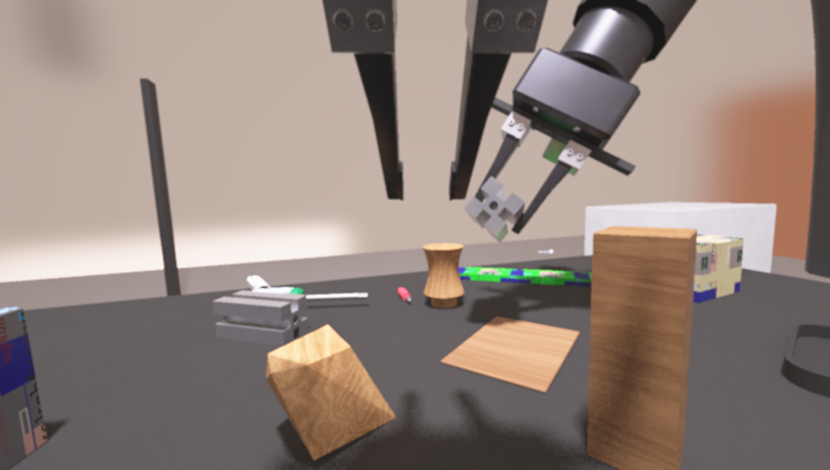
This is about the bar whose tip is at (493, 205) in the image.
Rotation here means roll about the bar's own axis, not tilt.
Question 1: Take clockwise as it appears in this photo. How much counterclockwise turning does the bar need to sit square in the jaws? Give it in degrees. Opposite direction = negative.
8
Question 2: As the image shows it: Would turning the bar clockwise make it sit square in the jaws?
no
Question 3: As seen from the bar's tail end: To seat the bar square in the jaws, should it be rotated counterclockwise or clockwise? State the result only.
clockwise
